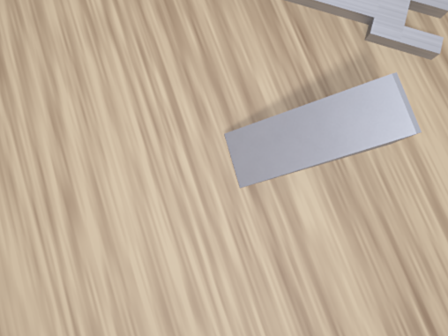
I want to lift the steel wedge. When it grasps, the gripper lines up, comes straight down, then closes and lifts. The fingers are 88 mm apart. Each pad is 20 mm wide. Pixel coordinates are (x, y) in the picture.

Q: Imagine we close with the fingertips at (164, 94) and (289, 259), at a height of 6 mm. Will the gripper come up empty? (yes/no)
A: yes
